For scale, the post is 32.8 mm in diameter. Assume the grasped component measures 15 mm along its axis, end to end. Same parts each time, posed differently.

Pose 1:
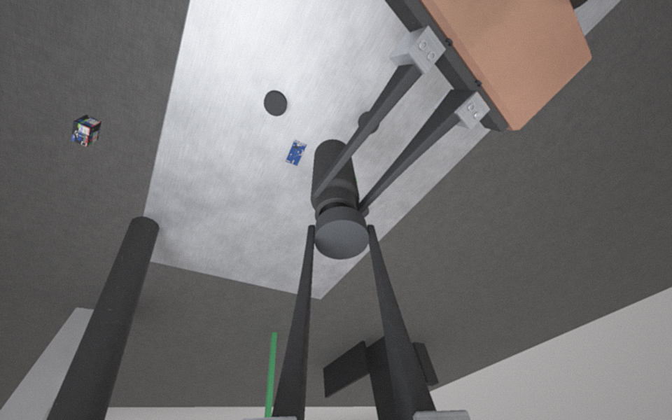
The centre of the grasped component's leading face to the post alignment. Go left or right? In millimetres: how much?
2.9 mm left

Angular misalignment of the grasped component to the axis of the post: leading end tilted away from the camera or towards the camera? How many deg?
0°

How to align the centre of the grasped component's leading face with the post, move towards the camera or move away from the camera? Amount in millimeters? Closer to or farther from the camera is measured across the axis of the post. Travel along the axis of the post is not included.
0.4 mm away

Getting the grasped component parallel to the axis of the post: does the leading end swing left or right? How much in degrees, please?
1° left
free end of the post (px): [336, 216]
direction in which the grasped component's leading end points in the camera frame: [-0.04, -0.61, 0.79]

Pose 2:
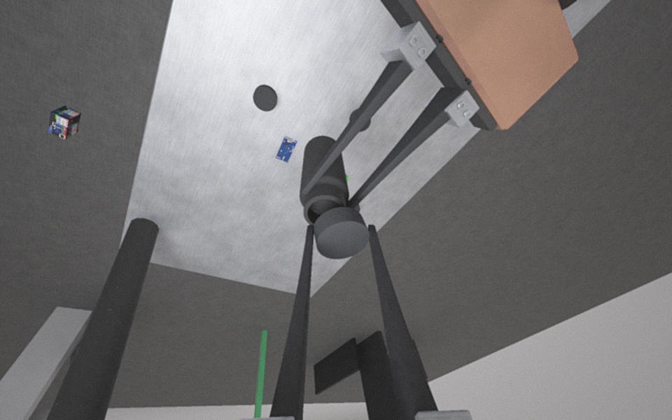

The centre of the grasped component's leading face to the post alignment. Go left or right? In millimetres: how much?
9.3 mm left

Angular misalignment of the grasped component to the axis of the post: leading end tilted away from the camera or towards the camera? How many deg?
3° towards

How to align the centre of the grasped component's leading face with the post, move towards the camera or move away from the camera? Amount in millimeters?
2.6 mm towards

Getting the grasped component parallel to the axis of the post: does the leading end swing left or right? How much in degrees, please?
8° right
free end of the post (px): [325, 213]
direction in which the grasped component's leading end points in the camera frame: [-0.21, -0.64, 0.74]

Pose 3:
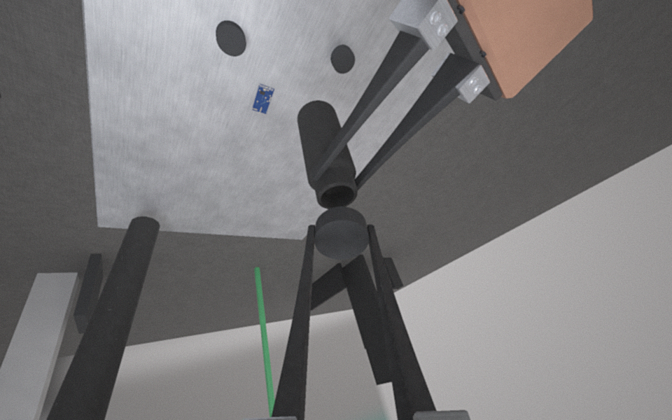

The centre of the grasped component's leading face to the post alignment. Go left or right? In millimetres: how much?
3.1 mm right

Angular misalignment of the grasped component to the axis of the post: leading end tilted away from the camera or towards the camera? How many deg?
18° away

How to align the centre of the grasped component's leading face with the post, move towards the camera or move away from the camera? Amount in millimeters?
0.4 mm towards

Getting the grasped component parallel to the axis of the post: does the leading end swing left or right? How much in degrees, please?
7° left
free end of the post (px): [337, 197]
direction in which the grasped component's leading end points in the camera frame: [-0.04, -0.61, 0.79]

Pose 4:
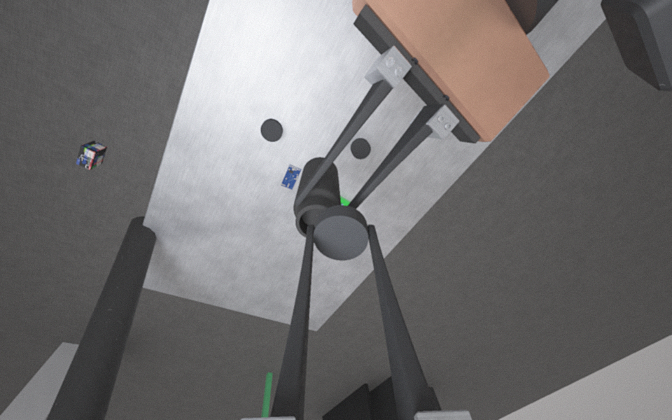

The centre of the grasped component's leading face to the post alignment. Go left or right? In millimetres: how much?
18.9 mm left

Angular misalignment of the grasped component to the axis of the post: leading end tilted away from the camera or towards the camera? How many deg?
0°

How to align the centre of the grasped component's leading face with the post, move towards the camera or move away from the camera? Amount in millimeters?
4.9 mm away

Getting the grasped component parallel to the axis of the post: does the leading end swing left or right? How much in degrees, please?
6° left
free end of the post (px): [316, 223]
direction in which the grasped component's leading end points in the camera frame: [0.07, -0.50, 0.86]

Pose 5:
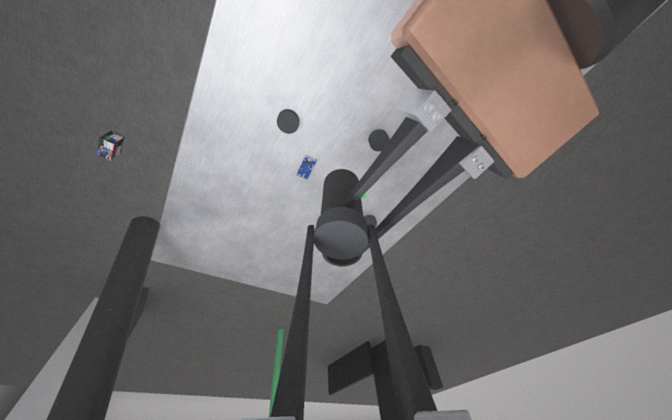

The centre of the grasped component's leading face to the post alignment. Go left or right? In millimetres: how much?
0.1 mm right

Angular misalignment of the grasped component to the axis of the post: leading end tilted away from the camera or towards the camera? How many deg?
1° towards

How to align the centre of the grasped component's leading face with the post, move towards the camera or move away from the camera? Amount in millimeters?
30.7 mm away

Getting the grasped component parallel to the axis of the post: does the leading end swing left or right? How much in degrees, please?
4° left
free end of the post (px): [342, 254]
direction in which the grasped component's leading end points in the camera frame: [0.06, -0.63, 0.77]

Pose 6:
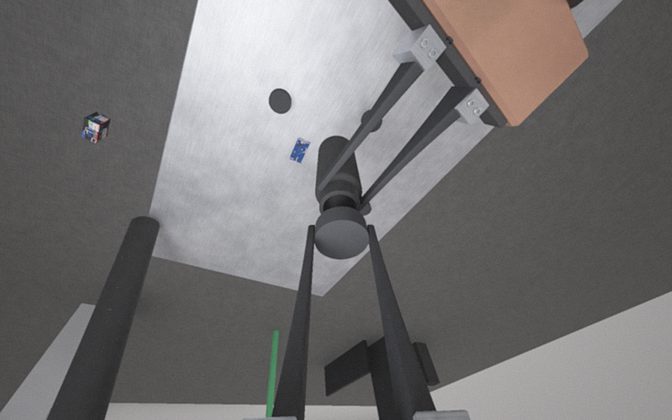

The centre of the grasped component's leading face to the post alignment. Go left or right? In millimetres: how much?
0.0 mm

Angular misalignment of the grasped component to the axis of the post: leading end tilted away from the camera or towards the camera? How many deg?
0°

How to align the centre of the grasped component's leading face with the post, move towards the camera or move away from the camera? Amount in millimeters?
0.0 mm

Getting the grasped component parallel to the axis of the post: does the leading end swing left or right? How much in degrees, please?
0°
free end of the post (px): [339, 208]
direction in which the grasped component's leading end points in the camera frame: [-0.04, -0.61, 0.79]

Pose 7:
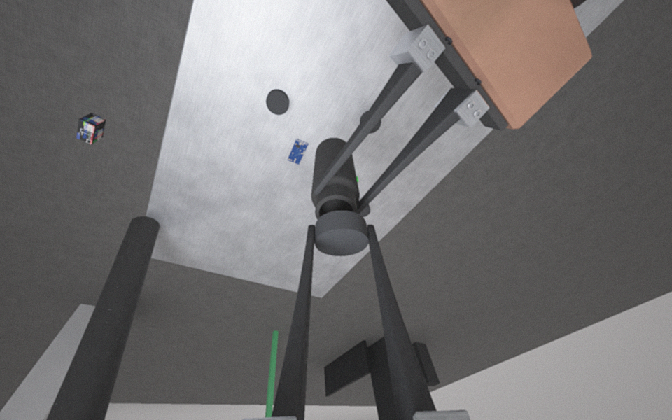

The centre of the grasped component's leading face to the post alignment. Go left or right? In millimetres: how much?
3.0 mm left

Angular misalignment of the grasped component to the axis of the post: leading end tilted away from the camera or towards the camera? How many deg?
15° towards

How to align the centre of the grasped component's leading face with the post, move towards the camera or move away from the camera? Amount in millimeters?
0.6 mm away

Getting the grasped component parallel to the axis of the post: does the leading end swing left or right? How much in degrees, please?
1° left
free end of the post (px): [336, 213]
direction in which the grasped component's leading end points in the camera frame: [-0.03, -0.79, 0.61]
